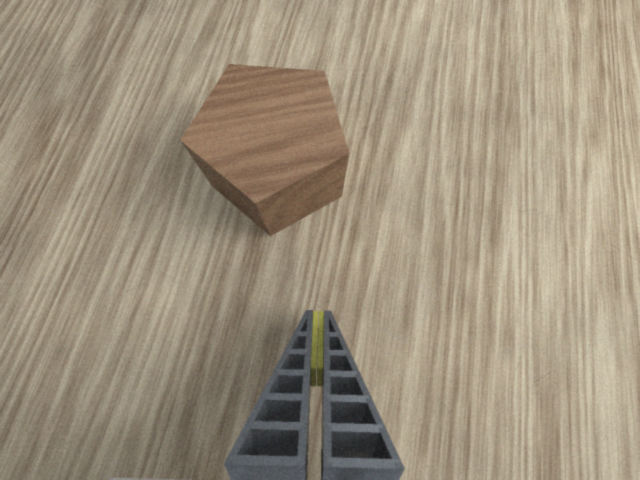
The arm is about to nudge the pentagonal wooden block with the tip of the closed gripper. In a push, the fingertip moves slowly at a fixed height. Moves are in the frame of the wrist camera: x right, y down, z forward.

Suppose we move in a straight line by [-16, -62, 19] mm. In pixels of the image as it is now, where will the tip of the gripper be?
[285, 183]

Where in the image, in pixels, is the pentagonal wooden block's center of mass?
[274, 151]

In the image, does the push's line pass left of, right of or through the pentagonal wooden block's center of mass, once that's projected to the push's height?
Through it

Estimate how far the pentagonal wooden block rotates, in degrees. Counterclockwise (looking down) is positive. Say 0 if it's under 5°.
0

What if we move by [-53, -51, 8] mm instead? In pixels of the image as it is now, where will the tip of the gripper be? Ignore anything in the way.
[200, 203]
